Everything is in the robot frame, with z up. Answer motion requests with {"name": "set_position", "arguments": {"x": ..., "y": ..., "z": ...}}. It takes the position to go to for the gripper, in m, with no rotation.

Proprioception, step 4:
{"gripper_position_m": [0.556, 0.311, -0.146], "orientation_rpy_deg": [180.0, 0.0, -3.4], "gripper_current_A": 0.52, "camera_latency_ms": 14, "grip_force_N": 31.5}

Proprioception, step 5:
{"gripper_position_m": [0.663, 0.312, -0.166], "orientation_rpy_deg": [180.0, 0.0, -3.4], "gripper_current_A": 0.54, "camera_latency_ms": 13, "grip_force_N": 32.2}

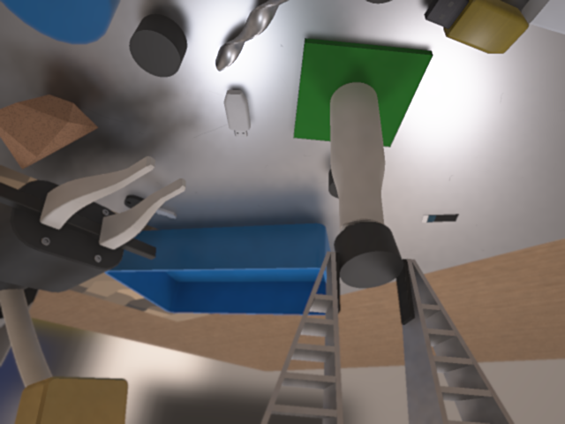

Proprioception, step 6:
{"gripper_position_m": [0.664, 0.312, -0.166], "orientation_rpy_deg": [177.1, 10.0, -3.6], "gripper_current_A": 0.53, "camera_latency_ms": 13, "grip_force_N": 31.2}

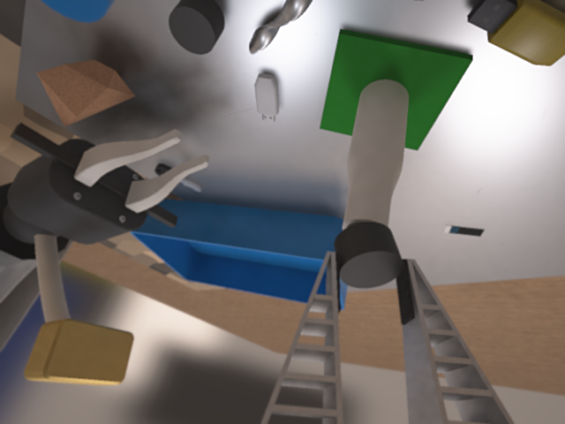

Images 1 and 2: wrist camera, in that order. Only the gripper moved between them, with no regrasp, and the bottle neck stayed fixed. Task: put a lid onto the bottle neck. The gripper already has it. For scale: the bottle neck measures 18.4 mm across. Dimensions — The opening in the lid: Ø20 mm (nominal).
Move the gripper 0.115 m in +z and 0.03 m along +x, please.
{"name": "set_position", "arguments": {"x": 0.694, "y": 0.312, "z": -0.051}}

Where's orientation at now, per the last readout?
[177.1, 10.0, -3.6]

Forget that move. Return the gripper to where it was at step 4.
{"name": "set_position", "arguments": {"x": 0.556, "y": 0.311, "z": -0.146}}
